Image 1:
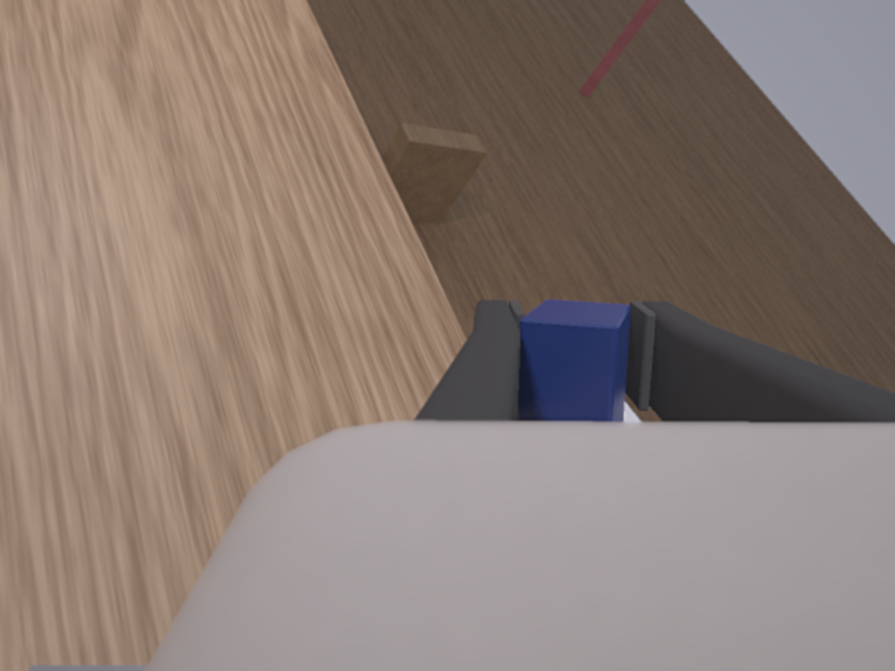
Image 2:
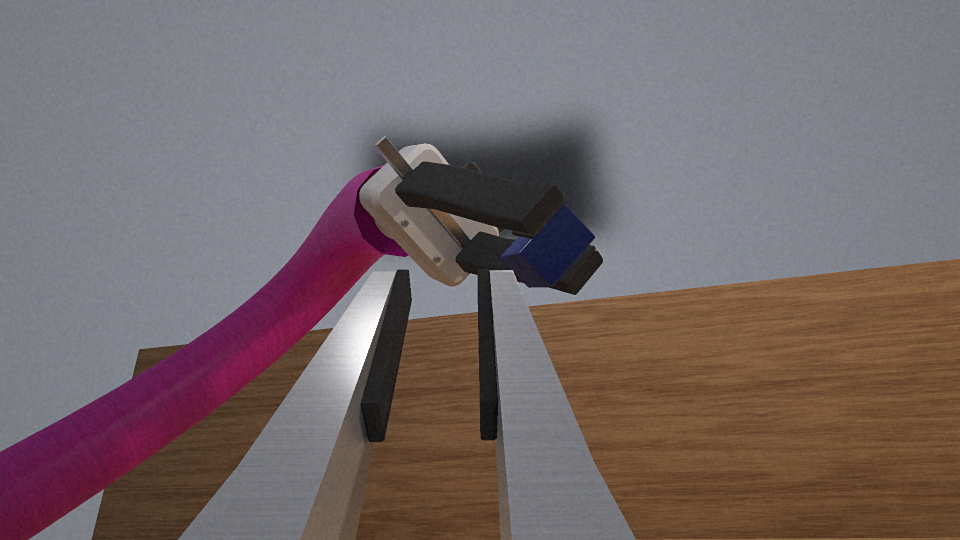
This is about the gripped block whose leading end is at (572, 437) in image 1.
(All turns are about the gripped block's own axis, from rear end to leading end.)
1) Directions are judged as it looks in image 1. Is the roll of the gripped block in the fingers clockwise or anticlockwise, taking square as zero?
Clockwise
